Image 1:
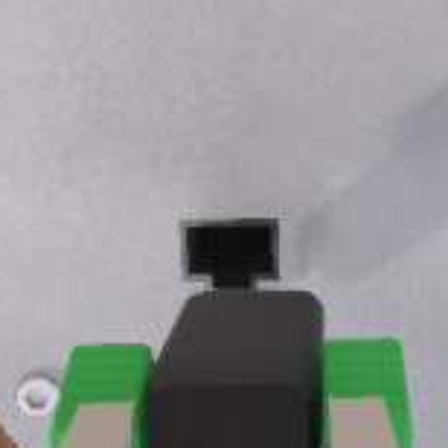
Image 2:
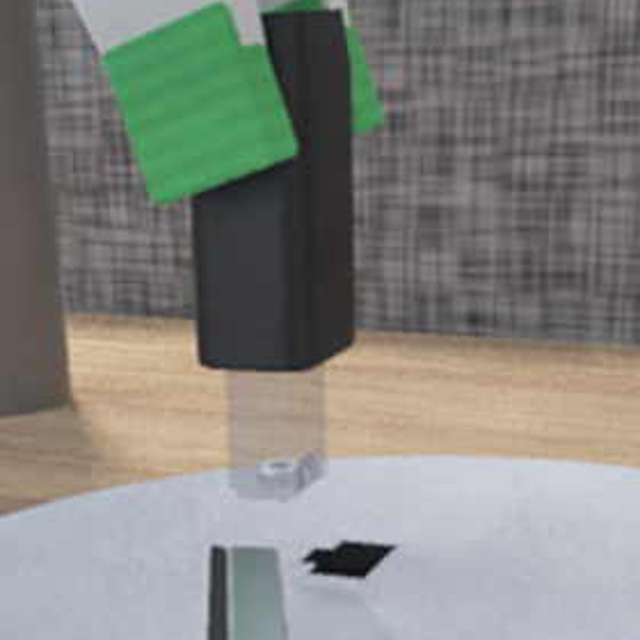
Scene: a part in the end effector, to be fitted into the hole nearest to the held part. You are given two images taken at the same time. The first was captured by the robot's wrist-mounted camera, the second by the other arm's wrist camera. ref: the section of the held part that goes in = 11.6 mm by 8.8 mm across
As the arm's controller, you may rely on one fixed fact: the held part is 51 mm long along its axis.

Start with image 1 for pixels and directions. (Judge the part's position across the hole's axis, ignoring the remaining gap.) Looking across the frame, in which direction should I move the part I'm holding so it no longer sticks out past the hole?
To the left.
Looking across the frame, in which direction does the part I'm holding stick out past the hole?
To the right.
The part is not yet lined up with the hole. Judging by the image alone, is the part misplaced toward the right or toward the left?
Toward the right
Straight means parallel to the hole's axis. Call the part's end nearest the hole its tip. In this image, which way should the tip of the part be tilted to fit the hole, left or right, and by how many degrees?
Left, 2 degrees
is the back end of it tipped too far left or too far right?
left
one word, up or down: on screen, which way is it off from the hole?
down
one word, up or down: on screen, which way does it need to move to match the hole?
up
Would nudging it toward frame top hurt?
No
